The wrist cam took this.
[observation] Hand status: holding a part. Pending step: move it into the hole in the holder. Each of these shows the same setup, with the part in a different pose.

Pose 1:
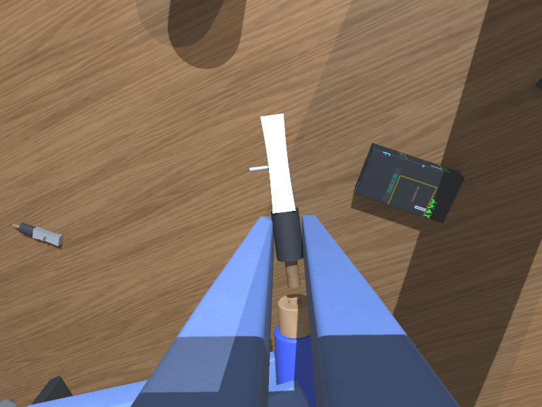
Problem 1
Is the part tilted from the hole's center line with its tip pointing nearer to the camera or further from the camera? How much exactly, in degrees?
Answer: 10° nearer
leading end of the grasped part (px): (294, 285)

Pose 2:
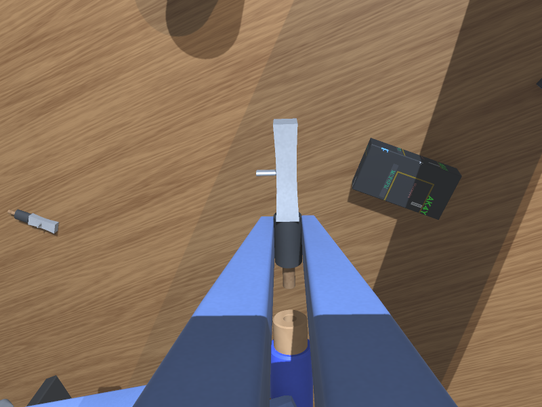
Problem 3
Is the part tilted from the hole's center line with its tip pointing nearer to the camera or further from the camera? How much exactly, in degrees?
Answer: 0°
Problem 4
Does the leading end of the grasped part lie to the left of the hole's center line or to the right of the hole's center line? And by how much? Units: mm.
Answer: 0 mm
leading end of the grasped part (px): (289, 286)

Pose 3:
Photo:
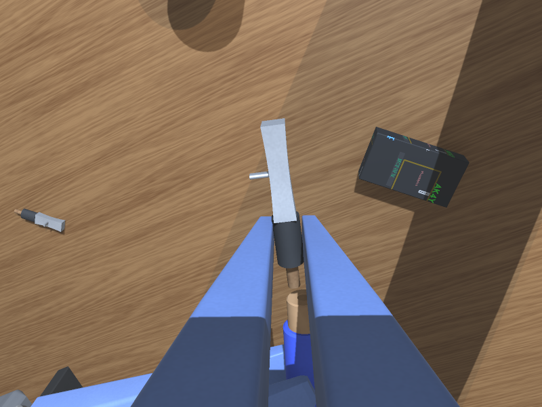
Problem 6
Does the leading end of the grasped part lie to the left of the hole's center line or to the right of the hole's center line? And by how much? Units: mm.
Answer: 3 mm left
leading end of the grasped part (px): (294, 285)

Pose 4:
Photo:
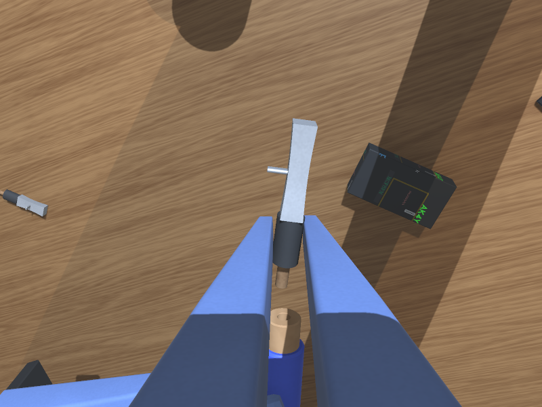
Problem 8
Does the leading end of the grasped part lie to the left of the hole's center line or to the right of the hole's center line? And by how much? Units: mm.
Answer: 1 mm left
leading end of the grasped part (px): (281, 285)

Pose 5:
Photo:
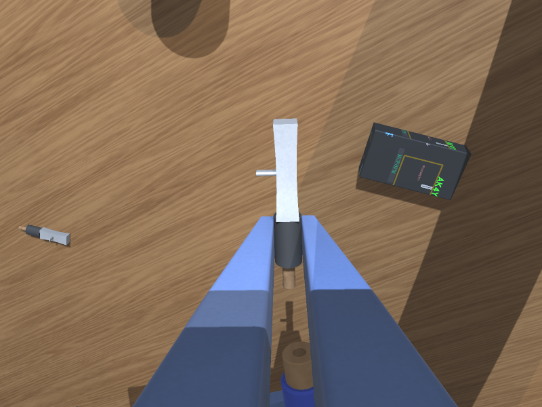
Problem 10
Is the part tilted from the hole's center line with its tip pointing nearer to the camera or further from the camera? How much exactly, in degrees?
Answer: 3° nearer
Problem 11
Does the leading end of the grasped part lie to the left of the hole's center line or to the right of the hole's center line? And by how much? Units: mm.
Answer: 0 mm
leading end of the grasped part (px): (289, 286)

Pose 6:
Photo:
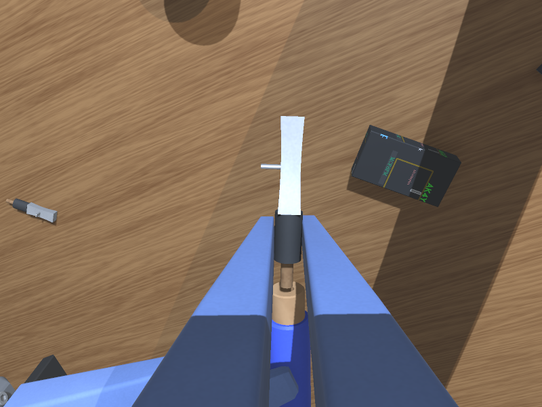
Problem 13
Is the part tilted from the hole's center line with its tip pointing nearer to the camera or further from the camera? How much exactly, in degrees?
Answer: 9° nearer
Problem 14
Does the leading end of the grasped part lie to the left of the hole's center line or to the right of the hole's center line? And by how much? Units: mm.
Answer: 0 mm
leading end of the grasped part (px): (286, 286)
